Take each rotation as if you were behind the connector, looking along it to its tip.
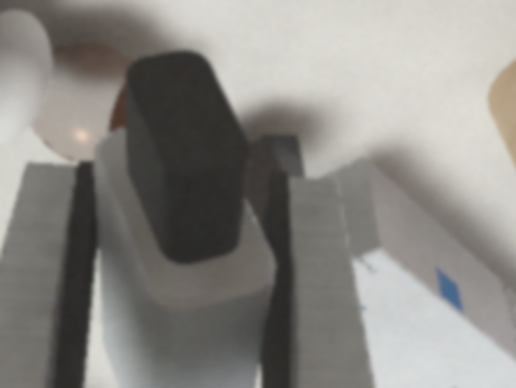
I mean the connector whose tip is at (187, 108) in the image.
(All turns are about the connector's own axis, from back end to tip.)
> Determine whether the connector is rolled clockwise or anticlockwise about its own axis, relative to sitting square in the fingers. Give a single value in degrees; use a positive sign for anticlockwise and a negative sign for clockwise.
-21
